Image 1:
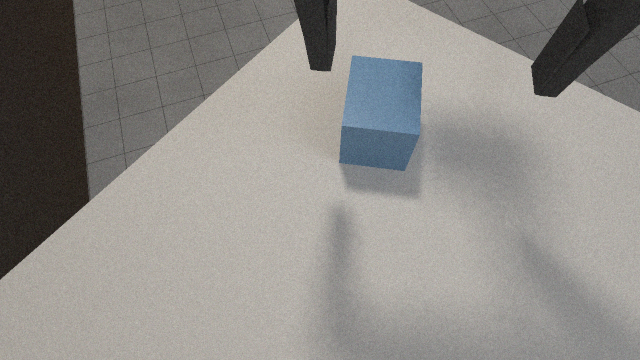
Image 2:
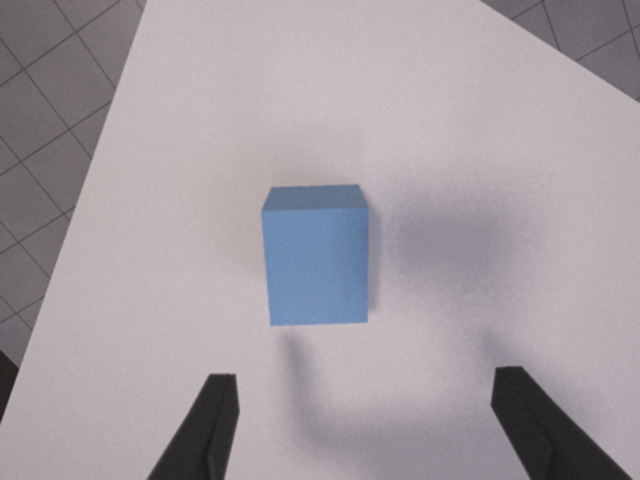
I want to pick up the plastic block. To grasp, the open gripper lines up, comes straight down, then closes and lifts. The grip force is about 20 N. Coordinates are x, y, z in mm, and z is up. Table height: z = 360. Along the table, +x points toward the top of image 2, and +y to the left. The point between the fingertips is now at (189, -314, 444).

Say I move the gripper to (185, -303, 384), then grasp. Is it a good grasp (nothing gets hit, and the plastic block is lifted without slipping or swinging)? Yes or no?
Yes

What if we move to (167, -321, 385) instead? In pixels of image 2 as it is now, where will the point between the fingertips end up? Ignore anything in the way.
(364, 344)

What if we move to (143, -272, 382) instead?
(263, 382)
